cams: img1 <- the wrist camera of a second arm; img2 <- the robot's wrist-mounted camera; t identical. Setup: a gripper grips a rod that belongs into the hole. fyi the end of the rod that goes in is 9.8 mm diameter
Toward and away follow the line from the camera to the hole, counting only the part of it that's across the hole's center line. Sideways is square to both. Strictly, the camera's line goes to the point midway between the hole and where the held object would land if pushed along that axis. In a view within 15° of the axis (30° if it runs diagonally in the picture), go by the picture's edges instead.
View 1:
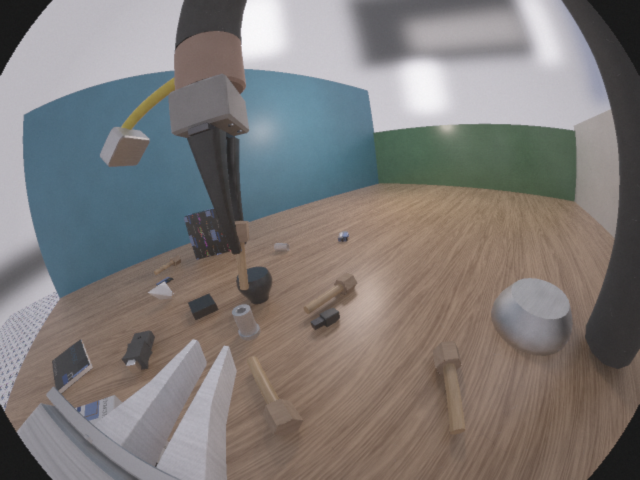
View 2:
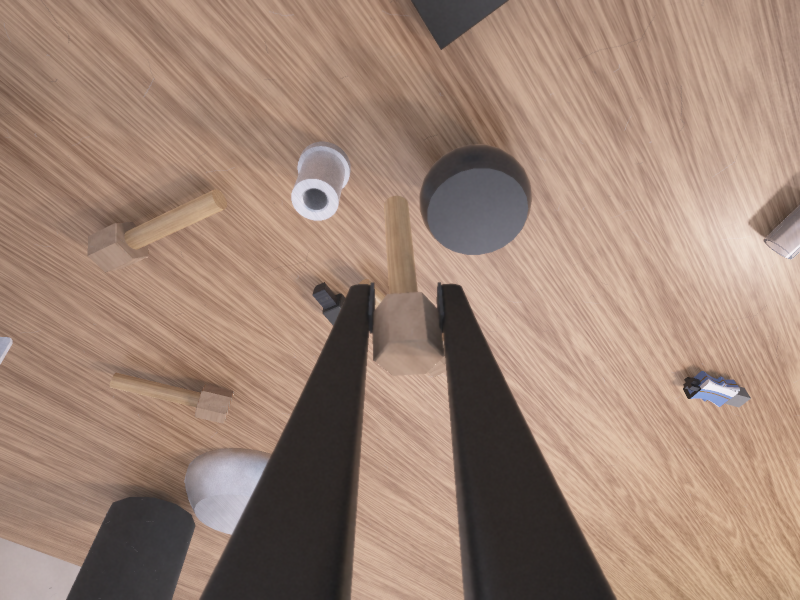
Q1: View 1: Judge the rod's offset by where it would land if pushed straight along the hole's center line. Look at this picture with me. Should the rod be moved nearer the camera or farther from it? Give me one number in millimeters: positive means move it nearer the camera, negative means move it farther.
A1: +31.6 mm

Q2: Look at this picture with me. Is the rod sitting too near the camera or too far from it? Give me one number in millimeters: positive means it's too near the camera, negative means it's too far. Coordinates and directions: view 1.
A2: -31.6 mm

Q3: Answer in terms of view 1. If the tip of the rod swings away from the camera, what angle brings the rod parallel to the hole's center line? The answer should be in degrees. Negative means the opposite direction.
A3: 1

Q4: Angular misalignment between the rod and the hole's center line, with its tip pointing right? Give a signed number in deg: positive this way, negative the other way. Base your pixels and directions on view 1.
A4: -10

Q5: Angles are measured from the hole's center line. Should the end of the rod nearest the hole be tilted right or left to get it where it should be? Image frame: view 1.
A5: right
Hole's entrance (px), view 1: (241, 310)
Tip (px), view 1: (244, 288)
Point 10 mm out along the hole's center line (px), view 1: (237, 301)
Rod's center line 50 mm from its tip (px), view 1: (239, 244)
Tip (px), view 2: (396, 205)
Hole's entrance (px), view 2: (314, 200)
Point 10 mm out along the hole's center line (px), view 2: (311, 213)
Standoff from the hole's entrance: 5.7 mm
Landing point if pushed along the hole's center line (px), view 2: (396, 198)
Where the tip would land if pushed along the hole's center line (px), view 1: (245, 292)
